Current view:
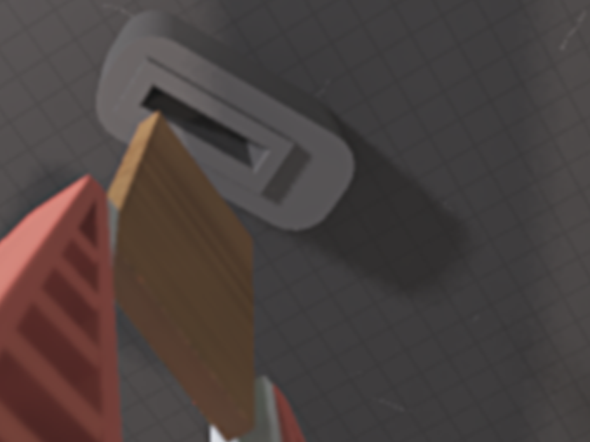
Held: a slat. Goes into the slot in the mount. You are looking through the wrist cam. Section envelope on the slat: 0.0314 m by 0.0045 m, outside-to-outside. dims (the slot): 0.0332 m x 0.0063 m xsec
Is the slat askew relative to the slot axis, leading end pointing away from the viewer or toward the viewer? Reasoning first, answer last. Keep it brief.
Leading end at [196, 181]
50 mm back along its center line: [176, 299]
If it were straight, that would be at [209, 327]
The difference has a component of 29.2 px toward the viewer
At about 6.32 px/mm, that's 29.2 / 6.32 = 4.6 mm
Its tail end leans asin(4.6 / 50) = 5° that way, so its leading end points away from the viewer
Answer: Away
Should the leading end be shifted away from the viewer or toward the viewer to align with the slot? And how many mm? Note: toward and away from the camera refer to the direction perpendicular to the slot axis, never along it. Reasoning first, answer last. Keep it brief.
Leading end at [196, 181], slot at [204, 129]
Gap along the axis ≈ 46.6 mm
Pushed straight in, it lands at [190, 104]
Its miss has a component of 25.8 px toward the viewer
Scale that way ≈ 3.81 px/mm
Offset = 25.8 / 3.81 = 6.8 mm
Answer: Away, 6.8 mm
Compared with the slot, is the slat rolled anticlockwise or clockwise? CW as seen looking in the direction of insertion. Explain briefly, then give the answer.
Across its leading end, its midline runs from [187, 187] to [206, 175]
Matched to the slot, that would run from [191, 190] to [202, 172]
So it's rolled about 23° clockwise
Answer: Clockwise
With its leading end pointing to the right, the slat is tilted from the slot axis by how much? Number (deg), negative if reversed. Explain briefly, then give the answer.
Leading end at [196, 181]
50 mm back along its center line: [176, 299]
If it were straight, that would be at [209, 327]
The difference has a component of 29.6 px to the left
At about 7.2 px/mm, that's 29.6 / 7.2 = 4.1 mm
Its tail end leans asin(4.1 / 50) = 5° that way, so its leading end points to the right
Answer: 5
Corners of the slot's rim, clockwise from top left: [153, 86], [267, 150], [254, 170], [140, 106]
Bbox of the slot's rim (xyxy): [140, 86, 267, 170]
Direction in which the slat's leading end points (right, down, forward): [0.08, -0.21, 0.97]
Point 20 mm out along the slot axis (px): [208, 159]
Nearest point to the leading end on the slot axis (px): [214, 211]
